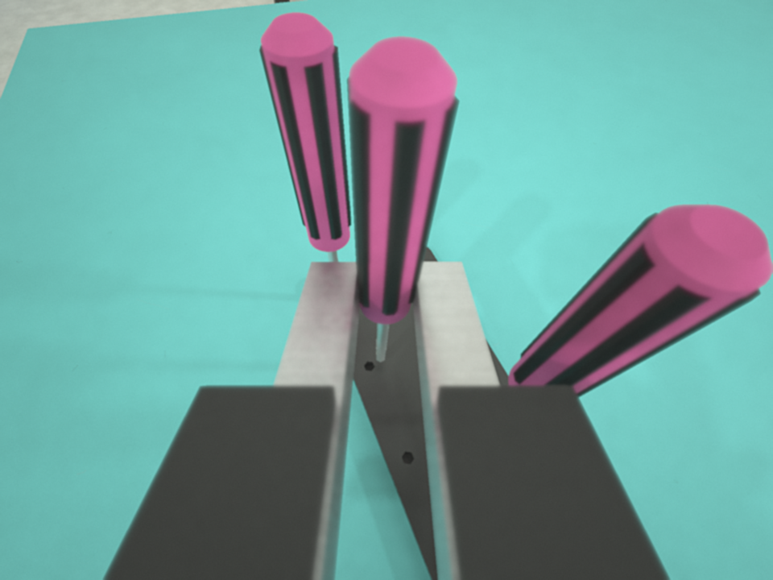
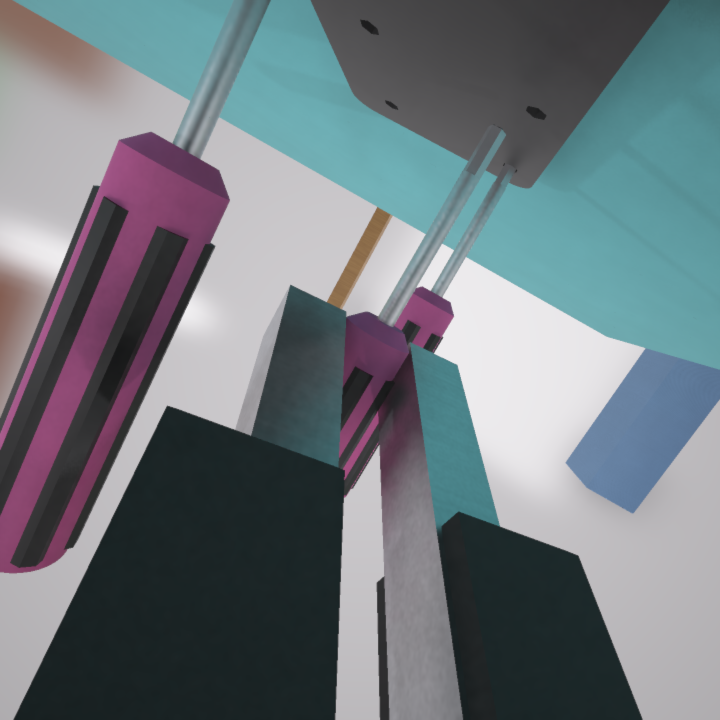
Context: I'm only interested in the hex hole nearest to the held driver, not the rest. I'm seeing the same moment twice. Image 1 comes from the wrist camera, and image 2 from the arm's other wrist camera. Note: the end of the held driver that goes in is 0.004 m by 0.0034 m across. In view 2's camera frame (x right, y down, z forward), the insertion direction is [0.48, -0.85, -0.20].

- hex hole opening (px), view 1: (369, 366)
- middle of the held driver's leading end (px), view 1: (380, 357)
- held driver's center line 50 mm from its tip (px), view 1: (385, 296)
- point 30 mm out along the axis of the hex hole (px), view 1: (368, 336)
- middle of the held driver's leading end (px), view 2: (498, 129)
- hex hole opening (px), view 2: (536, 113)
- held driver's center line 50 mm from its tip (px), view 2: (371, 345)
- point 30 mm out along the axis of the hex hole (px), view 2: (455, 250)
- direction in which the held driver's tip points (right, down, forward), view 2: [0.50, -0.85, -0.19]
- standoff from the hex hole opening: 5.9 mm
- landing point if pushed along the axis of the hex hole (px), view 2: (514, 100)
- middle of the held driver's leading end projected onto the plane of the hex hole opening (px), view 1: (380, 362)
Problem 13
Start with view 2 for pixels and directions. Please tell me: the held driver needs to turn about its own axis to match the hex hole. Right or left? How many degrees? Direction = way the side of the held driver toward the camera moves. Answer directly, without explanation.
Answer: left, 23°
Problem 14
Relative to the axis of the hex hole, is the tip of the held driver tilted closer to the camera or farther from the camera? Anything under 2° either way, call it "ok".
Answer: ok
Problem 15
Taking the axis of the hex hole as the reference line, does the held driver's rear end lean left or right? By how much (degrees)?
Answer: left, 1°
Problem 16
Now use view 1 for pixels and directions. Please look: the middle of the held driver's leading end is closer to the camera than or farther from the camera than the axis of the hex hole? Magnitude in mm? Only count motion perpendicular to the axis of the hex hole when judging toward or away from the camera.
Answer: farther, 1.5 mm
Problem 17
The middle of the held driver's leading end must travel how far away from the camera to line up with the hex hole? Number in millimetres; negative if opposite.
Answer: -1.5
